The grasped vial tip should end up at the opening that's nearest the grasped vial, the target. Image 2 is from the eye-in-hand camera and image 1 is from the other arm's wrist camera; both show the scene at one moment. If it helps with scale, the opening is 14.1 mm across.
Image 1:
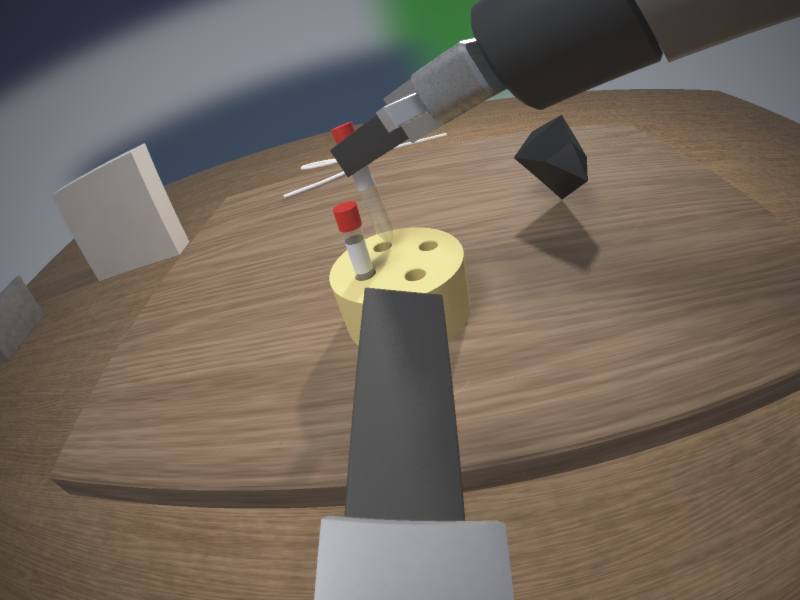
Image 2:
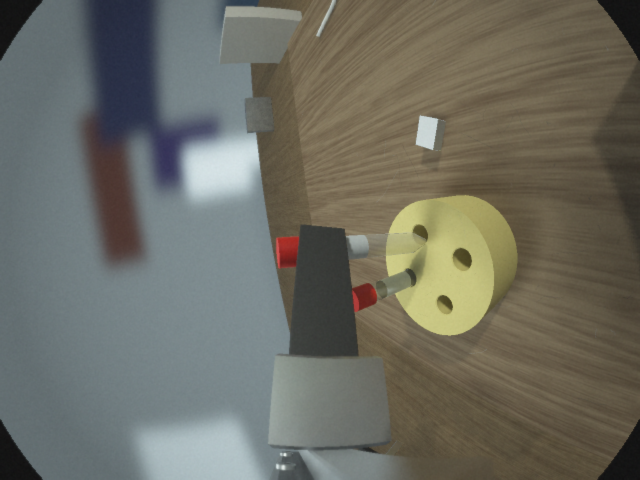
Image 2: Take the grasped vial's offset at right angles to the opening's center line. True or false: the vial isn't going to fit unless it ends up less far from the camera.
False

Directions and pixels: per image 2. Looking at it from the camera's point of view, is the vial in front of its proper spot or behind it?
front

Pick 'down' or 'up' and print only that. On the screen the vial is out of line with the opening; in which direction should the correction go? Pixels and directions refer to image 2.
up

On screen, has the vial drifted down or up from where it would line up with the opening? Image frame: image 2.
Down

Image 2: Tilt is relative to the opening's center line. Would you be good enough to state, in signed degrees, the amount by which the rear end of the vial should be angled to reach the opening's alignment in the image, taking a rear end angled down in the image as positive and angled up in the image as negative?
+9°

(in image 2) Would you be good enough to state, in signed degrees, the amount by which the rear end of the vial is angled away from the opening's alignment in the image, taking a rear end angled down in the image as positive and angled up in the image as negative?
-9°

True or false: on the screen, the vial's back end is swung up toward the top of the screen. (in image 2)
True

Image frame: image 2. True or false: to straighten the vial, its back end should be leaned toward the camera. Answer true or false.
true

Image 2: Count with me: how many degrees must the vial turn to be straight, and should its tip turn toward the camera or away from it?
6 degrees, away from the camera.
